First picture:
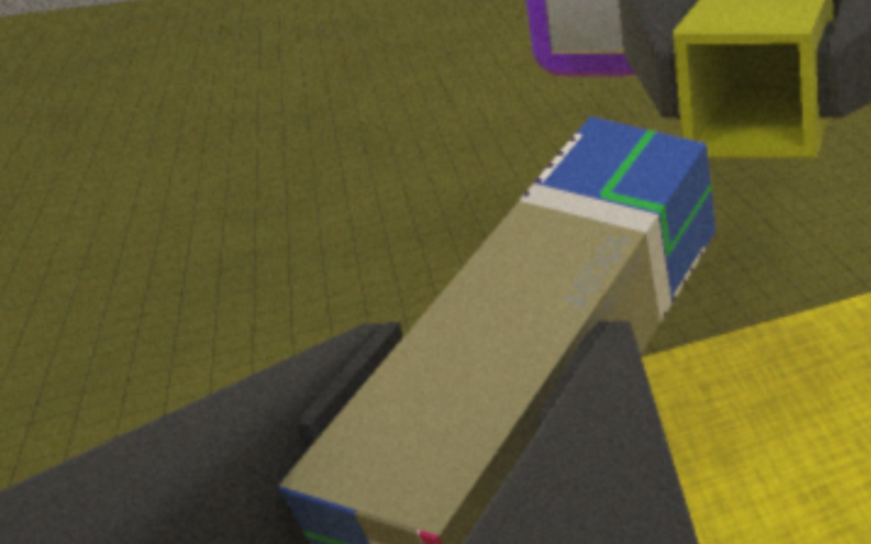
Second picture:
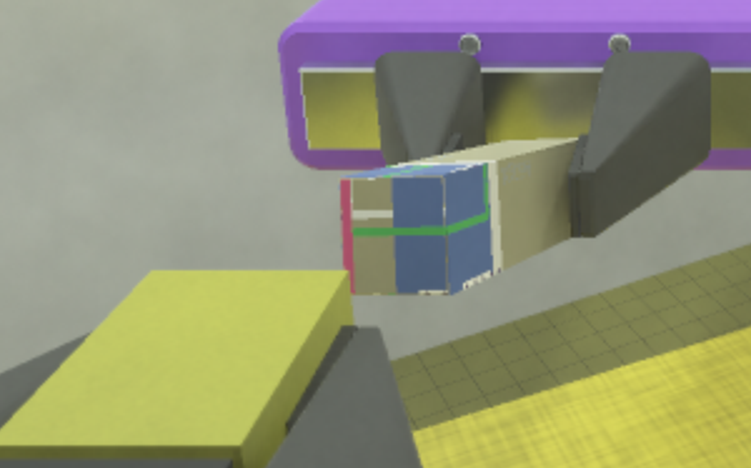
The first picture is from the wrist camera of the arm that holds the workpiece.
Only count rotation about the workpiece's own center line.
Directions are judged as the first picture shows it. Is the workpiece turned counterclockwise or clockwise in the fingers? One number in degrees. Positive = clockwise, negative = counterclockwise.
4
